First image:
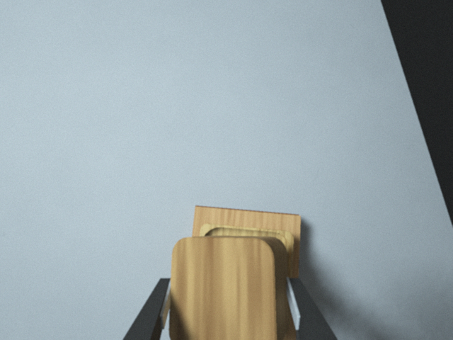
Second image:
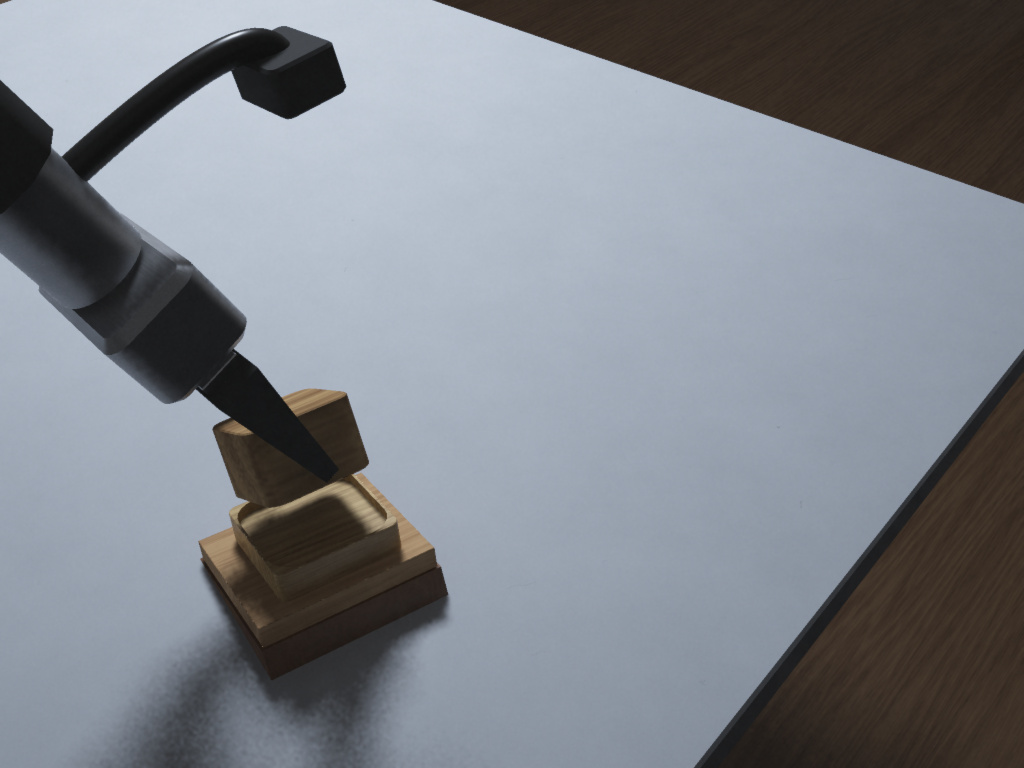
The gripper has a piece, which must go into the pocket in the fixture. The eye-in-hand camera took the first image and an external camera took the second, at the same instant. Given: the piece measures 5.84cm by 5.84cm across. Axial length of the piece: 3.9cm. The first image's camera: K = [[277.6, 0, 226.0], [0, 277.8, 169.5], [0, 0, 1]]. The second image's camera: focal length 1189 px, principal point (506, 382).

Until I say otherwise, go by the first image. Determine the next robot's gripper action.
Swing the piece's rear end 21 deg to the right, pivoting on its leading end. Twist it 5 deg clockwise, as seen from its rear end. Then slide it straight in.

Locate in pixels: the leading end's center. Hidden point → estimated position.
(242, 282)

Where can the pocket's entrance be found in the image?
(243, 276)

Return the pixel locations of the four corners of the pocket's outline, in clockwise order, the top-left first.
(202, 225), (292, 233), (287, 330), (193, 321)

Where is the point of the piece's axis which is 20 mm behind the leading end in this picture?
(231, 289)

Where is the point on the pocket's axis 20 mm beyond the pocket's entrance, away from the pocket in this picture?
(245, 282)

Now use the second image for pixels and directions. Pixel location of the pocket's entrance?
(311, 515)

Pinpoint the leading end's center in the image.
(302, 480)

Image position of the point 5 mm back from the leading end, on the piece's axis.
(299, 471)

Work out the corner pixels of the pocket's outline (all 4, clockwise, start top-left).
(229, 510), (341, 463), (396, 521), (278, 574)

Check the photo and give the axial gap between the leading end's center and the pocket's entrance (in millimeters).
22

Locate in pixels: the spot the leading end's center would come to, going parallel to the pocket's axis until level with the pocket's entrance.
(310, 513)

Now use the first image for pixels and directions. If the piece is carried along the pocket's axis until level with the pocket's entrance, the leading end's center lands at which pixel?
(240, 276)

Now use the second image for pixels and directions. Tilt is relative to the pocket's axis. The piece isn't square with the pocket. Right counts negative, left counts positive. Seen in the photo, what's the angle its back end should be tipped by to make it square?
-6°
